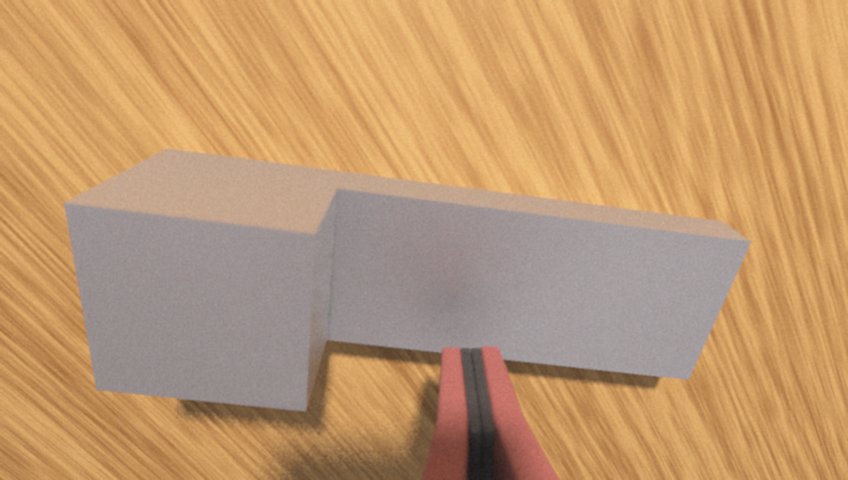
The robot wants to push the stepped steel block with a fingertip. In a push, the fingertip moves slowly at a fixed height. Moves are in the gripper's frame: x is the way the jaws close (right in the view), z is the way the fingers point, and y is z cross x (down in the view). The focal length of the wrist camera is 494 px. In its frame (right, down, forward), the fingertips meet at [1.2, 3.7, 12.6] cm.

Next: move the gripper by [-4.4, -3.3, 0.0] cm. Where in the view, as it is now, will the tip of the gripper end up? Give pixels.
[278, 273]

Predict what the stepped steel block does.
It slides along with almost no turn.

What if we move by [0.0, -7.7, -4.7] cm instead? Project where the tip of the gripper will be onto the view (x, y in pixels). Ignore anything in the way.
[519, 111]

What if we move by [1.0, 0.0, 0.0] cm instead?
[507, 383]

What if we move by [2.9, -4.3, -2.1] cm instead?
[642, 273]

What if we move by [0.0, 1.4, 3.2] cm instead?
[460, 352]

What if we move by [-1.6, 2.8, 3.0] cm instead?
[413, 391]
